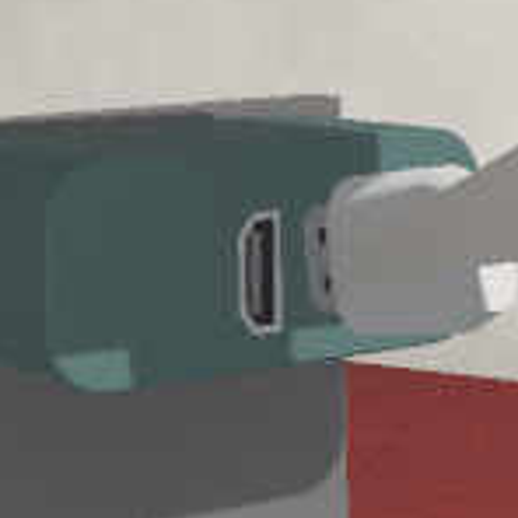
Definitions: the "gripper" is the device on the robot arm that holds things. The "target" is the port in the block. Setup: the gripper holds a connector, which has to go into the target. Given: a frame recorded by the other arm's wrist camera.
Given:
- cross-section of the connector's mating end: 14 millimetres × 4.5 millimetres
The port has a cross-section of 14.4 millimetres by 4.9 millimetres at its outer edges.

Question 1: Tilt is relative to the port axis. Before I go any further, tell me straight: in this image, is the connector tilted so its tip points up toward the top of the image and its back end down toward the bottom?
No
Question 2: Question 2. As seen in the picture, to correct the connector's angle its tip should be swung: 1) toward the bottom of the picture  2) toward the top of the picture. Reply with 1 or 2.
2
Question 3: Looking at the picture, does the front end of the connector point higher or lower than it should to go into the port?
lower
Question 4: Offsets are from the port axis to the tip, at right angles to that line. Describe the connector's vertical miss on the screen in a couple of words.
Too far up
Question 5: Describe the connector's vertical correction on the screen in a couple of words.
Move it down
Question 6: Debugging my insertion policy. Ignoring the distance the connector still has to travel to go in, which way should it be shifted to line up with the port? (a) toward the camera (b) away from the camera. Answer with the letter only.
b
